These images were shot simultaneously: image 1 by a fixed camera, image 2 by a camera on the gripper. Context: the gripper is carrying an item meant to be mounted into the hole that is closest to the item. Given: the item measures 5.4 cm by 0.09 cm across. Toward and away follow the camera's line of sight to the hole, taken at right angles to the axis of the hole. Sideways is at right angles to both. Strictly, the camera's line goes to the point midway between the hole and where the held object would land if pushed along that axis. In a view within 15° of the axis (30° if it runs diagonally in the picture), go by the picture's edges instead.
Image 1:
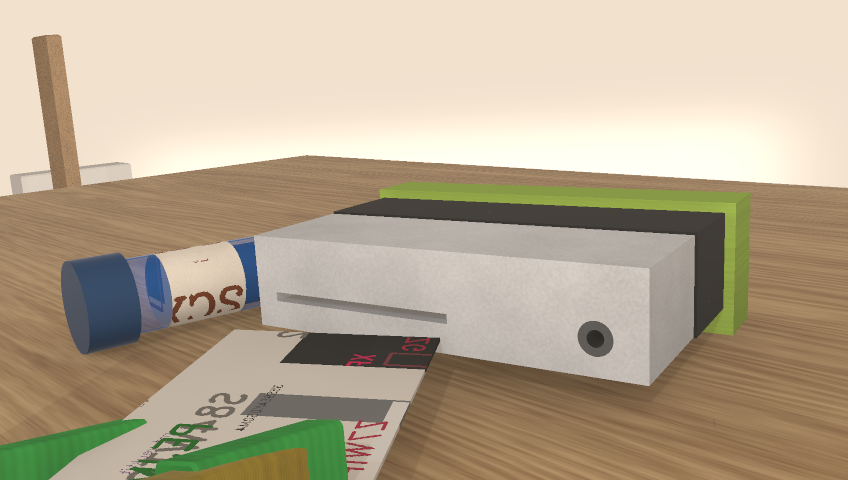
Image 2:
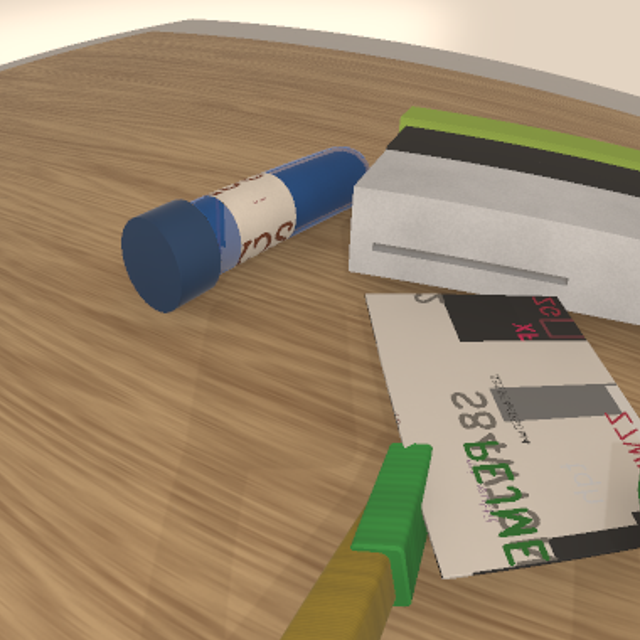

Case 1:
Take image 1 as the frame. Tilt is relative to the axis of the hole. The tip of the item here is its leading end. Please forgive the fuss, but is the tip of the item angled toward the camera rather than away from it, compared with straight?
No

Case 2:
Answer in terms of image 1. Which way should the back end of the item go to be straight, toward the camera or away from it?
Away from the camera, by 20°.

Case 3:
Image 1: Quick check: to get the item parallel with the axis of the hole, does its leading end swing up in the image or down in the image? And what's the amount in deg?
down, 10 degrees

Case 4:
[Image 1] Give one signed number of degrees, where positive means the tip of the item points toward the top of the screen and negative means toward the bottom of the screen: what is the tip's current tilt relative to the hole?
10

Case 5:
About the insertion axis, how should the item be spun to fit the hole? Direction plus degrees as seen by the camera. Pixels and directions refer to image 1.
CCW 2°

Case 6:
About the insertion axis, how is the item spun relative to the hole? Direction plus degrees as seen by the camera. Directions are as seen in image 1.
CW 2°

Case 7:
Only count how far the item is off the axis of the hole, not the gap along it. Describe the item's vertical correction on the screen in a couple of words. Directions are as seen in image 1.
Move it up

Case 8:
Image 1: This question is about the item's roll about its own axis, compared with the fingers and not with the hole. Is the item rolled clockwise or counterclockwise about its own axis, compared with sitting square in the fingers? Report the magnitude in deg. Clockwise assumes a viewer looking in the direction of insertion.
clockwise, 13 degrees

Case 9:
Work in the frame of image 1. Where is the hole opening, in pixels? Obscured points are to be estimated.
x=356, y=307

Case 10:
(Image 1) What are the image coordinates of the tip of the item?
x=335, y=334

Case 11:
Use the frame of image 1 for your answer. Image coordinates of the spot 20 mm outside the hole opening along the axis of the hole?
x=306, y=328

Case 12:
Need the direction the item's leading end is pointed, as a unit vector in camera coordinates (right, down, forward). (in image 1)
[0.17, -0.21, 0.96]

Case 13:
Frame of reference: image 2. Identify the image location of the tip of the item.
x=464, y=295

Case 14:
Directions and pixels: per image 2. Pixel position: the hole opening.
x=469, y=263

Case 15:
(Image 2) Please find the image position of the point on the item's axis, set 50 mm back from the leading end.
x=525, y=420

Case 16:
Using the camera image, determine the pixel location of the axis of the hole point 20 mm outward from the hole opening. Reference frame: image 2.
x=459, y=298

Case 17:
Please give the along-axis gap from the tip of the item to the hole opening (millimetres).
10.3 mm

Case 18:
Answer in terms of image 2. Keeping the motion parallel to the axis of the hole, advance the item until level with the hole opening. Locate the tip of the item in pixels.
x=469, y=277

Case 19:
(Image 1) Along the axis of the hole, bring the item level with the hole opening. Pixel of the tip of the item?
x=359, y=323

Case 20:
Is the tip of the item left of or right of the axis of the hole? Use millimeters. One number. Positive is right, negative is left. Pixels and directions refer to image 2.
1.3
